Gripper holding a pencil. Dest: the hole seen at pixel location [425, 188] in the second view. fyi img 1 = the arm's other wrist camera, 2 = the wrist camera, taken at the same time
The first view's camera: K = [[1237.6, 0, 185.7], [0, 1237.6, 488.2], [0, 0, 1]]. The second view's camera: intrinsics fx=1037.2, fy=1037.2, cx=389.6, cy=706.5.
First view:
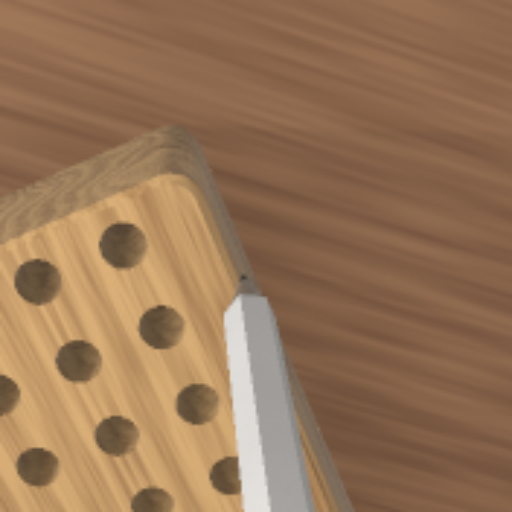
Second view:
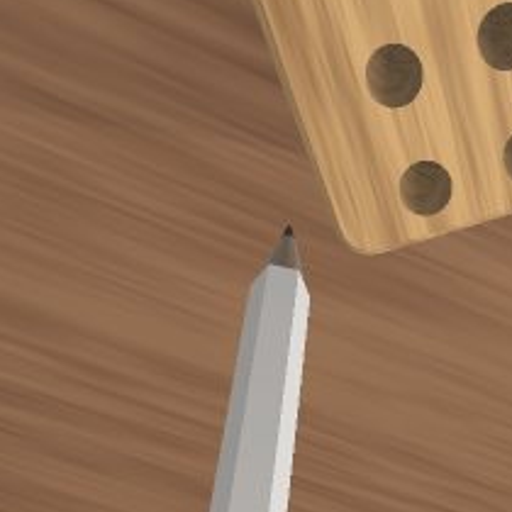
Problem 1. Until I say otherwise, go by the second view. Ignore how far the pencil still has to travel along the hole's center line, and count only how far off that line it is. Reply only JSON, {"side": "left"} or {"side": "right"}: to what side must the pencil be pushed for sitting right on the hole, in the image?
{"side": "right"}

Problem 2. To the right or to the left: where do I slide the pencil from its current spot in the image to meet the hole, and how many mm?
To the right, 24.7 mm

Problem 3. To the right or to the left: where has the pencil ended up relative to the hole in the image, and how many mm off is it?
To the left, 24.7 mm
